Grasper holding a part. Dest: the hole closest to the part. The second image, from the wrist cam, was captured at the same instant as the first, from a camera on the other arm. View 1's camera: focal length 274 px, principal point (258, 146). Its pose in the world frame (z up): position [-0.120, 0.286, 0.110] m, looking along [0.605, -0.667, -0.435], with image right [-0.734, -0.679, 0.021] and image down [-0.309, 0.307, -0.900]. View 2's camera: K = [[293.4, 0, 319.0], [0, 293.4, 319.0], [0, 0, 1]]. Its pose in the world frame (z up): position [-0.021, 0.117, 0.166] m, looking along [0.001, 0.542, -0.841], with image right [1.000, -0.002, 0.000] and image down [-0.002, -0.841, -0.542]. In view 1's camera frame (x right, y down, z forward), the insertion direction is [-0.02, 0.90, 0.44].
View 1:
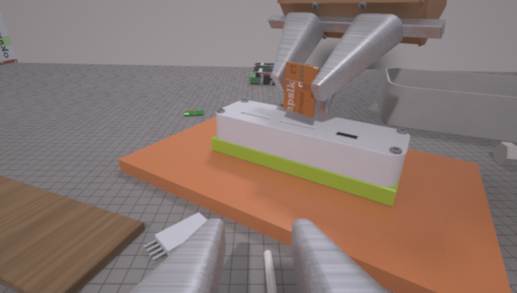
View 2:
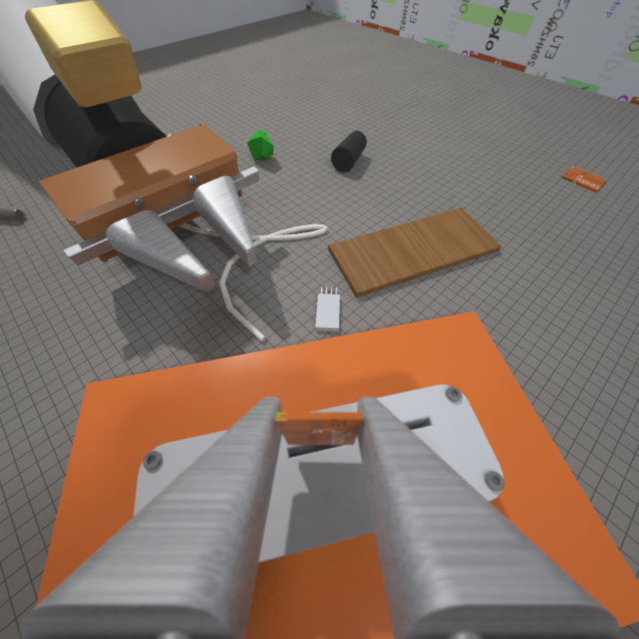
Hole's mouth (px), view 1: (297, 124)
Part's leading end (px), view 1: (298, 112)
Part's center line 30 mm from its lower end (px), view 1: (302, 67)
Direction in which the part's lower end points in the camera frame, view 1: [-0.02, 0.88, 0.47]
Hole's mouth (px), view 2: (320, 446)
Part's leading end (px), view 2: (320, 442)
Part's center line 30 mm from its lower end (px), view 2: (318, 418)
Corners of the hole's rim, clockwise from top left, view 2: (287, 449), (350, 434), (352, 443), (288, 458)
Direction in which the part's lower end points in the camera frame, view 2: [0.03, 0.57, 0.82]
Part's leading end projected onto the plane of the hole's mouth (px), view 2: (320, 446)
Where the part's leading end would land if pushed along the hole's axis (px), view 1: (297, 124)
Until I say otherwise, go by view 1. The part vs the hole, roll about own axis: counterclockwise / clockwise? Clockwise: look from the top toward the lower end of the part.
Clockwise
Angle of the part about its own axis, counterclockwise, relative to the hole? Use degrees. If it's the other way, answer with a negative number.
-12
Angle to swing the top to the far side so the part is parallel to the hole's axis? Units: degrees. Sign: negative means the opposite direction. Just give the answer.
2
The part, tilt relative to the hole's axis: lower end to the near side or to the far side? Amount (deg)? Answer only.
Far side, 2 degrees
